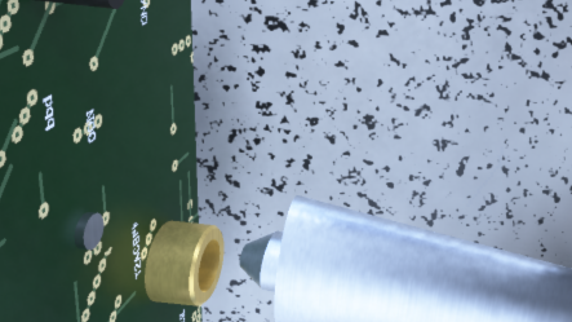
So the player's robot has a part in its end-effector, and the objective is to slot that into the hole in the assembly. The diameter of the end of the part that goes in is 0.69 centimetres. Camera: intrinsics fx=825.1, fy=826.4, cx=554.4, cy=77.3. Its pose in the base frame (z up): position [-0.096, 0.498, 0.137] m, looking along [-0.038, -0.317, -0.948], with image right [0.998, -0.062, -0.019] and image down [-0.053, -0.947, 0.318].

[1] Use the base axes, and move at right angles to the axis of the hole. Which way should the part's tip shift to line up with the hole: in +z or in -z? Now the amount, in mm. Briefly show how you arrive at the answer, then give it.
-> Move down in the image ≈ 1.7 mm, along [-0.14, -0.82, 0.55]
Move away from the camera ≈ 18.6 mm, along [-0.09, -0.54, -0.84]
z: 1.7 × 0.55 + 18.6 × -0.84 = -14.7 mm
=> 14.7 mm -z
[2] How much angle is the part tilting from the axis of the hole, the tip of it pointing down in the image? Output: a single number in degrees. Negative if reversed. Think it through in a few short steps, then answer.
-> Tip at (244, 255)
30 mm back along its center line: (494, 299)
If it were straight, that would be at (496, 281)
The difference has a component of 18.1 px down in the image
At about 8.7 px/mm, that's 18.1 / 8.7 = 2.1 mm
Its back end leans asin(2.1 / 30) = 4° that way, so its tip points up in the image
=> -4
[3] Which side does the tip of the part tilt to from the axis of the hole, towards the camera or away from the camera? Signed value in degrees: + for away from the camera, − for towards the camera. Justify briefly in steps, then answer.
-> If it were straight, the part would be seen about 72° from end-on
It's seen about 74° from end-on
Its back end leans 74 - 72 = 2° away from the camera, so its tip points towards the camera
=> -2
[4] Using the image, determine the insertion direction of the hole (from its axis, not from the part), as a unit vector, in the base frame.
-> [-0.99, 0.17, 0.00]
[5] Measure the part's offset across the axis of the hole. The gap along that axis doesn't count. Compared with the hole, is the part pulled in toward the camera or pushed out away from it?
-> Pulled in
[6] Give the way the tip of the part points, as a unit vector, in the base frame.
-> [-0.97, 0.24, -0.01]
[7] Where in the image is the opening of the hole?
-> (209, 265)
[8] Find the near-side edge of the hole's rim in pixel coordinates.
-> (199, 264)
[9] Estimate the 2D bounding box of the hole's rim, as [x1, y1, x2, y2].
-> [198, 239, 219, 291]
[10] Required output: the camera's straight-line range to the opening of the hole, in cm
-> 12.7 cm
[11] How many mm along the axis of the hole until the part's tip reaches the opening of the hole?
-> 10.5 mm
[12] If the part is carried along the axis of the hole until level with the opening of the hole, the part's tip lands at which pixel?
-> (155, 246)
